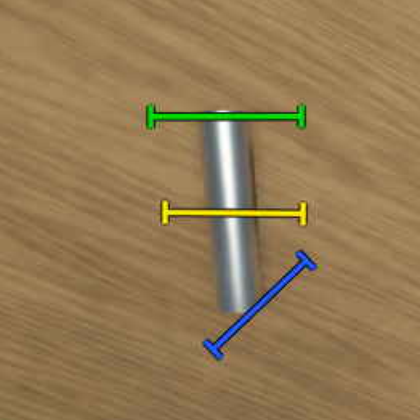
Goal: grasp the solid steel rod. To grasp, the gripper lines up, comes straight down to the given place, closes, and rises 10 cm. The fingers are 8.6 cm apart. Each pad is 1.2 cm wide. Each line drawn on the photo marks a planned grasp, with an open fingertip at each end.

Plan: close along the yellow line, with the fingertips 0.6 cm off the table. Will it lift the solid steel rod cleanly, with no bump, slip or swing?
Yes
